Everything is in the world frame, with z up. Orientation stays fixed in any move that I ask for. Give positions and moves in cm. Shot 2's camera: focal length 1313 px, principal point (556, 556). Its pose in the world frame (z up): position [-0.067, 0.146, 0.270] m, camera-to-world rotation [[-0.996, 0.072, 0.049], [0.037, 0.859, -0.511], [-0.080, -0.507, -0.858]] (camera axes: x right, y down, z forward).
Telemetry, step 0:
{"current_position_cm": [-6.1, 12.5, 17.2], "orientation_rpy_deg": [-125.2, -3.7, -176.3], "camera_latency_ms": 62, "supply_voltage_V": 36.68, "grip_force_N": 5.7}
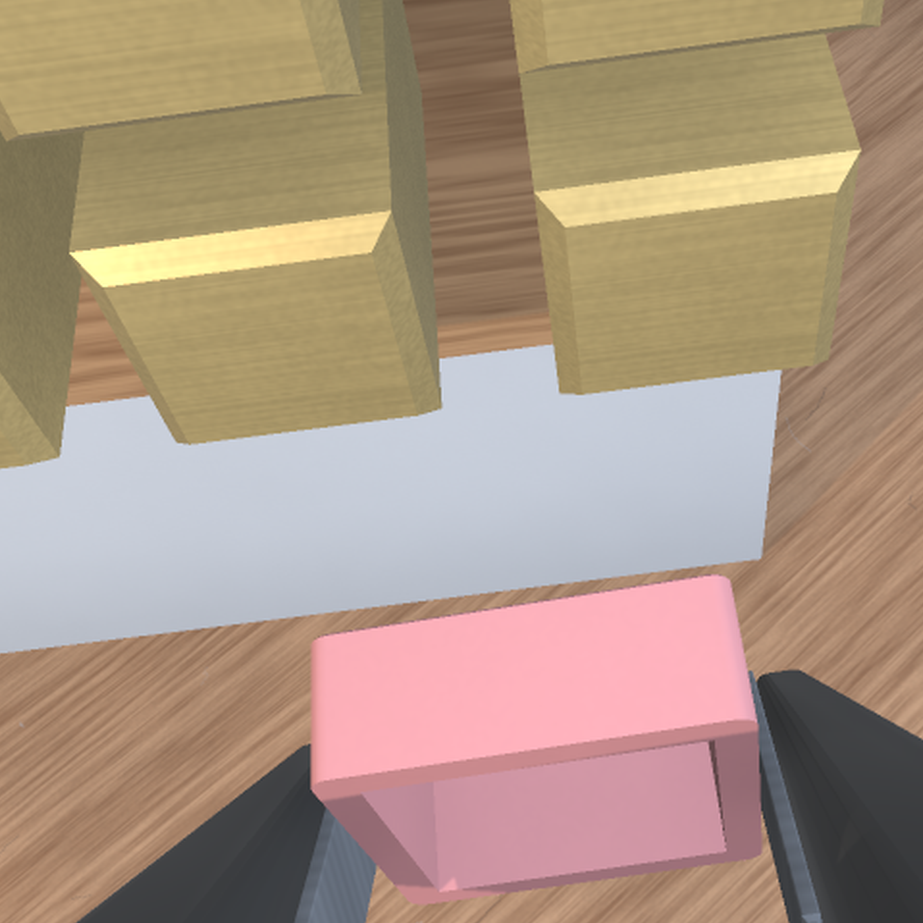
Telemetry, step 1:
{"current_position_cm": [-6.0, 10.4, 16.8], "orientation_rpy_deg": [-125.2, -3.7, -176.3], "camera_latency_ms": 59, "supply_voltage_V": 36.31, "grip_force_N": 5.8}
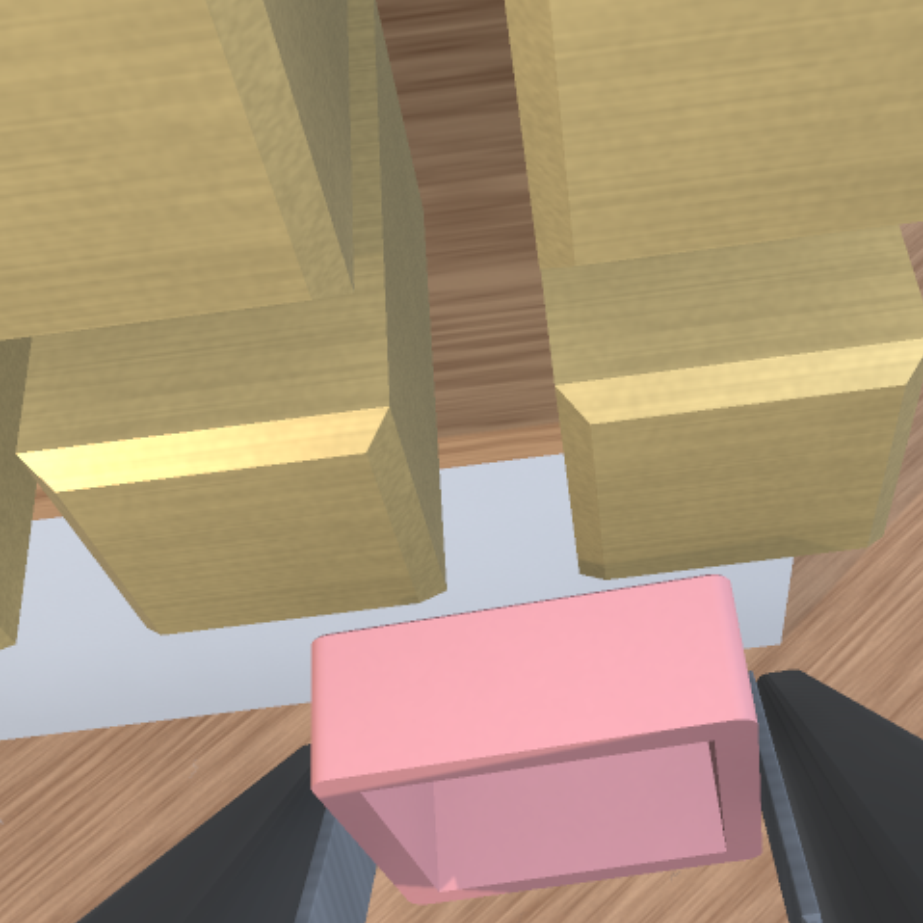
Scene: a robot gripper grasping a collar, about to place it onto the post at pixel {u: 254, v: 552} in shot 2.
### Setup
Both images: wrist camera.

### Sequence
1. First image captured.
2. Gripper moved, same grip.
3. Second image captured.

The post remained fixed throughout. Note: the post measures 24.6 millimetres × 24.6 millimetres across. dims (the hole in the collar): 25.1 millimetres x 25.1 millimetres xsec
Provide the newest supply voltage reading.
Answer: 36.31 V

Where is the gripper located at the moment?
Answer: [-6.0, 10.4, 16.8]

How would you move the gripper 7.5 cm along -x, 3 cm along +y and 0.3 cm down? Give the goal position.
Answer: [-13.5, 13.4, 16.5]

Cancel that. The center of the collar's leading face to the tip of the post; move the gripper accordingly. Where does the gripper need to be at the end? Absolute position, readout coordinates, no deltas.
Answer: [-4.0, 10.0, 18.7]
